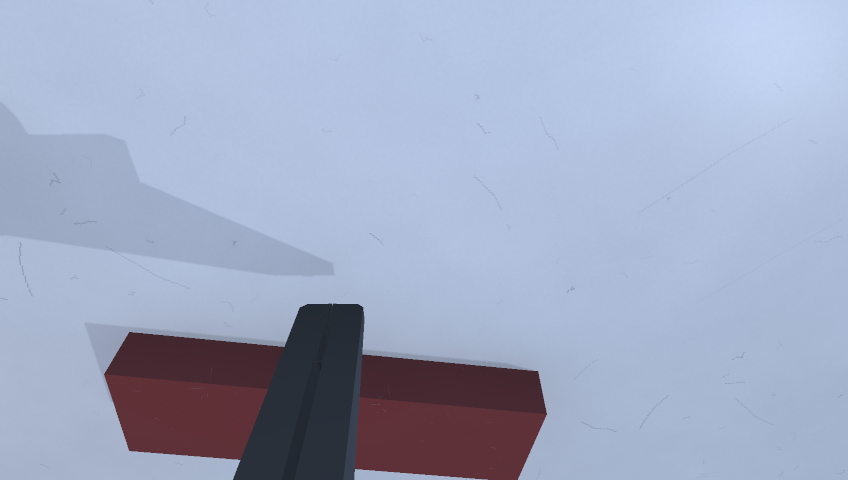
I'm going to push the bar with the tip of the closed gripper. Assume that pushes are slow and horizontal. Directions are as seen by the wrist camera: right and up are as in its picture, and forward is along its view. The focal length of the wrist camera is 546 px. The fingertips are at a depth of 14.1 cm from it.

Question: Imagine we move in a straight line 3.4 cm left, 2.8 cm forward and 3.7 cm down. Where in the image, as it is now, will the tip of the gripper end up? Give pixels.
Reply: (237, 417)

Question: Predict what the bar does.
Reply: It slides, and turns counterclockwise by about 20° (seen from above).
